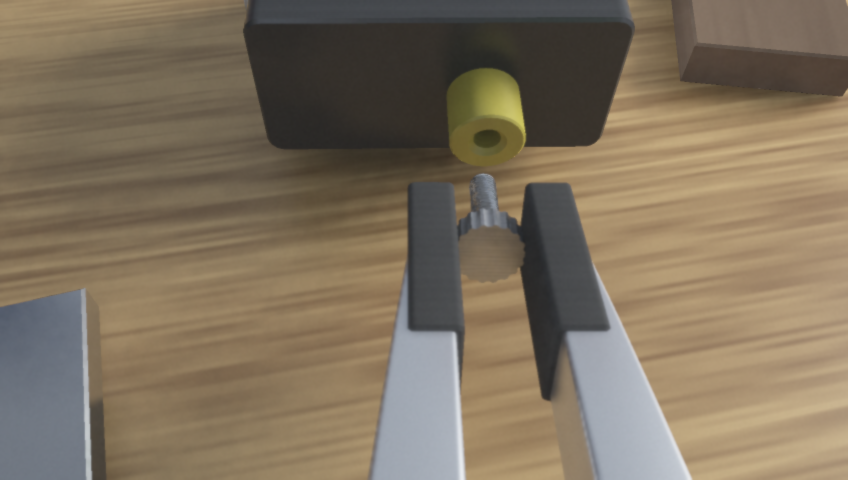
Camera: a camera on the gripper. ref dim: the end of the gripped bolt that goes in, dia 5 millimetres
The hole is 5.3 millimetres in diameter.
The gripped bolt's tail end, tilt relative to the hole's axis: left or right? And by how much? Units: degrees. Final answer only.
0°

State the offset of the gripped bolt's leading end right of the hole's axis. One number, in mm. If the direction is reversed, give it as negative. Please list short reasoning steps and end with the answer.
Tip at (482, 184), hole at (487, 143)
Gap along the axis ≈ 8.3 mm
Pushed straight in, it lands at (479, 150)
Its miss has a component of 9.0 px left
Scale that way ≈ 5.3 px/mm
Offset = 9.0 / 5.3 = 1.7 mm
Answer: -1.7

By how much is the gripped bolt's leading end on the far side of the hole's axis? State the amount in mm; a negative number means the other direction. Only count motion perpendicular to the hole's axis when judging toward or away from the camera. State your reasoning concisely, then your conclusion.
Tip at (482, 184), hole at (487, 143)
Gap along the axis ≈ 8.3 mm
Pushed straight in, it lands at (479, 150)
Its miss has a component of 6.4 px away from the camera
Scale that way ≈ 3.51 px/mm
Offset = 6.4 / 3.51 = 1.8 mm
Answer: 1.8

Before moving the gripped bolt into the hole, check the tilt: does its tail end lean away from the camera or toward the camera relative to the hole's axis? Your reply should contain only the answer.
Toward

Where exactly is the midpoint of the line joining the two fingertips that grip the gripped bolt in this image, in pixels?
(486, 218)

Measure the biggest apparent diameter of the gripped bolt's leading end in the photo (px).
26

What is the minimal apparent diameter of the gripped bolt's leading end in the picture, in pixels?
22

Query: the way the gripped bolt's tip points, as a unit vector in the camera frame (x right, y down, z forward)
[0.01, -0.60, 0.80]

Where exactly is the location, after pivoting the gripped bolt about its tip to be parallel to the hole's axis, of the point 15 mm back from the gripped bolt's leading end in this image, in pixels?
(488, 252)
